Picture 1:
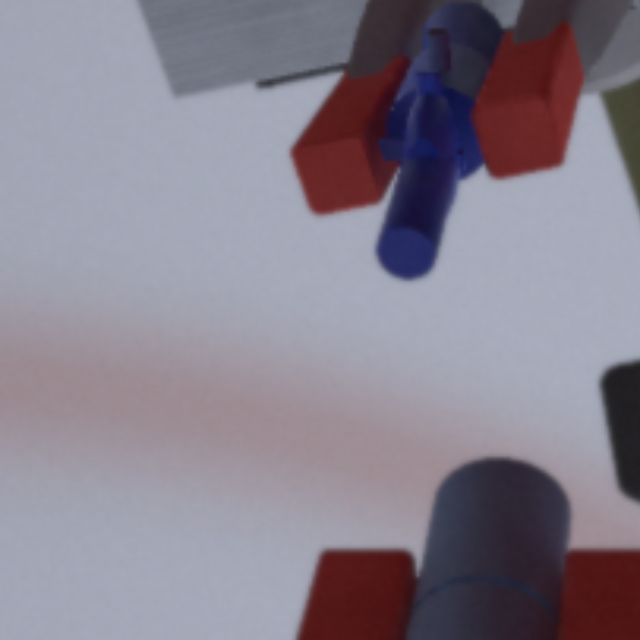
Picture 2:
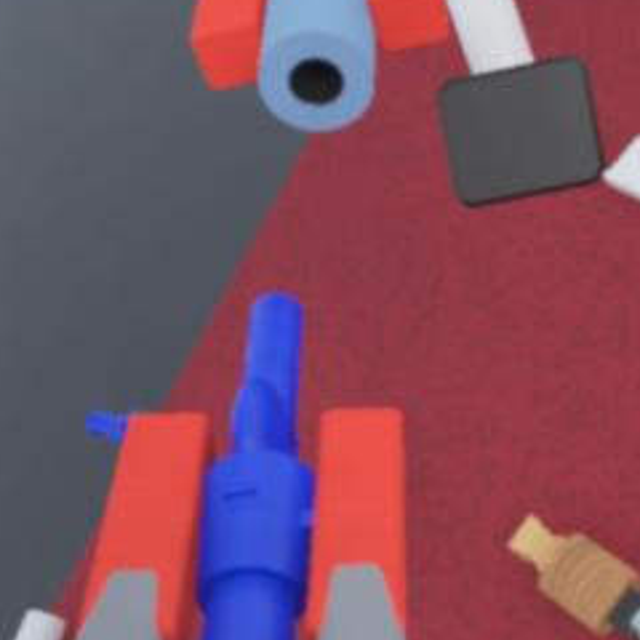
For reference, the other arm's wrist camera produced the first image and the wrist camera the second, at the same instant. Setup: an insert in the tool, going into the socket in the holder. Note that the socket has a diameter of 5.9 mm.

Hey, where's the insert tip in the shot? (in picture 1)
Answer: [405, 254]
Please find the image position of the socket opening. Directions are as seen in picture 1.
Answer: [502, 512]
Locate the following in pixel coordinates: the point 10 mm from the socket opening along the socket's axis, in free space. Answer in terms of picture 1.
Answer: [511, 446]
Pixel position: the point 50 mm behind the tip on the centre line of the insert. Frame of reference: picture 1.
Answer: [464, 44]
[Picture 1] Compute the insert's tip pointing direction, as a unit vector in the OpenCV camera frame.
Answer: [0.00, 0.59, -0.81]
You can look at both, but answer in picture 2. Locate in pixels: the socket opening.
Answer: [316, 82]
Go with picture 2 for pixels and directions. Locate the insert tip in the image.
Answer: [277, 311]
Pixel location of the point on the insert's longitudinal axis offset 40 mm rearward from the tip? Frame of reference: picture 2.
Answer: [250, 619]
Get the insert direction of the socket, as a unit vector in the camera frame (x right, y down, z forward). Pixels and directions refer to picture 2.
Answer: [-0.02, -0.69, 0.73]
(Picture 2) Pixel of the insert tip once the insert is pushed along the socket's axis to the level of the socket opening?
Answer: [285, 224]
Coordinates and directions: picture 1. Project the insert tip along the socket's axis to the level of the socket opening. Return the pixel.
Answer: [380, 345]
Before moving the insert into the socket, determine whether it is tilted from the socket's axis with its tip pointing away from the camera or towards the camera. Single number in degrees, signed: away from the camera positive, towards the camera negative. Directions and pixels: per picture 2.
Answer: 0
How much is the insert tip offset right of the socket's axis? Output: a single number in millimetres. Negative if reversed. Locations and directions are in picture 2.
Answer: -2.2
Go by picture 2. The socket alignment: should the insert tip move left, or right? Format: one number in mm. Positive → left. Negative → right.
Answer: -2.2
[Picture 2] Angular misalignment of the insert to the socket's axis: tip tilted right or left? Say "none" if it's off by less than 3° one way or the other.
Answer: none
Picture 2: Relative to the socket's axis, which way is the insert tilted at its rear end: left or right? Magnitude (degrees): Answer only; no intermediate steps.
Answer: 0°
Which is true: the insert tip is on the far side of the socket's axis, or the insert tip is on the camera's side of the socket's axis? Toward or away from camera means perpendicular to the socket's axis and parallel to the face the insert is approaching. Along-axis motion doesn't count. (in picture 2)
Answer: Far side
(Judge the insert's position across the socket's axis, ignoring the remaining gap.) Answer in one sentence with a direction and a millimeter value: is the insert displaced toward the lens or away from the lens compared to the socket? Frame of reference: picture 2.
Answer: It is displaced 19.6 mm away from the lens.
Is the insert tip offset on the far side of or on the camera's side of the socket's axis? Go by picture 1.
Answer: Camera's side
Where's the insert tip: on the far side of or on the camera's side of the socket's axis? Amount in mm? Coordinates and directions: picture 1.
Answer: Camera's side, 14.9 mm
